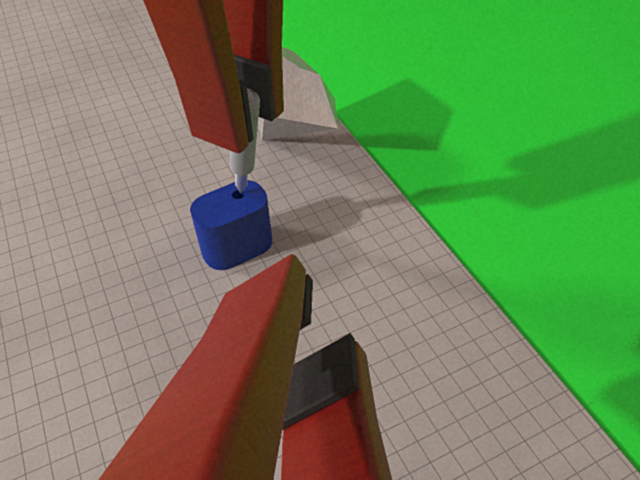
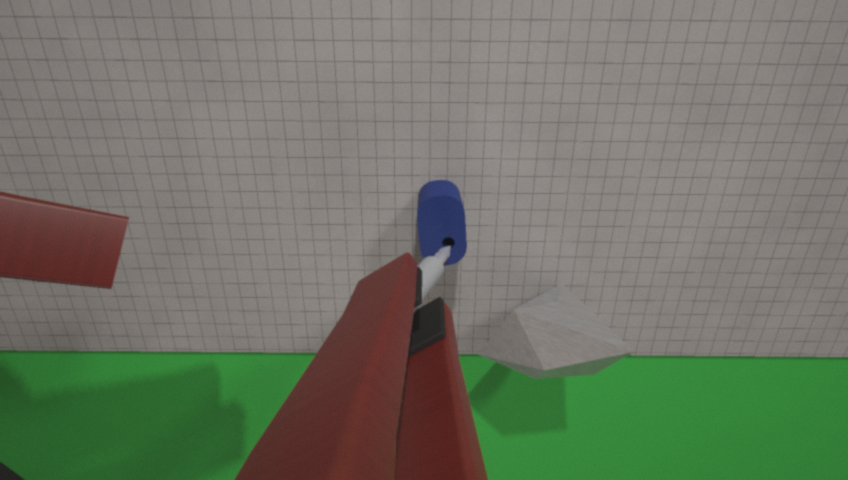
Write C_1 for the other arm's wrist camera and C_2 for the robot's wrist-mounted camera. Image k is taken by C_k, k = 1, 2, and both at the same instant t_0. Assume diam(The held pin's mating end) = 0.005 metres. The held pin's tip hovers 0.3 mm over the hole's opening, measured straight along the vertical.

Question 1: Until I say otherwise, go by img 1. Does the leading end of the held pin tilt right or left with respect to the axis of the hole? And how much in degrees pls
left, 6°
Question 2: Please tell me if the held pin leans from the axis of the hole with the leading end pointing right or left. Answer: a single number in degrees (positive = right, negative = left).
-6
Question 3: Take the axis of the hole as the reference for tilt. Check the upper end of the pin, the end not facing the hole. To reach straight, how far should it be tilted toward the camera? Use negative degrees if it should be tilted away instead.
-20°
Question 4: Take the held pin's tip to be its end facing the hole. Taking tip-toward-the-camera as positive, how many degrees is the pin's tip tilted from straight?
-20 degrees
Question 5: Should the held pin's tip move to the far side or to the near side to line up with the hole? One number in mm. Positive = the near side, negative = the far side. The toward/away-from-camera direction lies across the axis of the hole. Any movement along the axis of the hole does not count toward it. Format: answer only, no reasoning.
+1
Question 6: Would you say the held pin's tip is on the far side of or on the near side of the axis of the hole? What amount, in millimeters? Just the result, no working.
far side, 1 mm
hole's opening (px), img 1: (238, 194)
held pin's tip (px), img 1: (241, 192)
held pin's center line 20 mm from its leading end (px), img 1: (242, 168)
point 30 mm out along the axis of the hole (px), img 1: (228, 139)
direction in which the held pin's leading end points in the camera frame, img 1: [-0.14, 0.39, 0.91]
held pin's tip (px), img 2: (449, 246)
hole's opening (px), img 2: (448, 243)
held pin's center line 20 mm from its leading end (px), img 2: (434, 264)
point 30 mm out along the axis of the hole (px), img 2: (452, 272)
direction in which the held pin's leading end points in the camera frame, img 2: [0.35, -0.35, 0.87]
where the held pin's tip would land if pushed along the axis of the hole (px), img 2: (449, 246)
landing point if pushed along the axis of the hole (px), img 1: (241, 192)
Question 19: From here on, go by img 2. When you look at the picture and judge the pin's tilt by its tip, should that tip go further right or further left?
The tip should go further left.
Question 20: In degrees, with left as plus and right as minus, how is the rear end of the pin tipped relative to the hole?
+20°
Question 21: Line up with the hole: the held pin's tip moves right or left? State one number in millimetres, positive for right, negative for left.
0
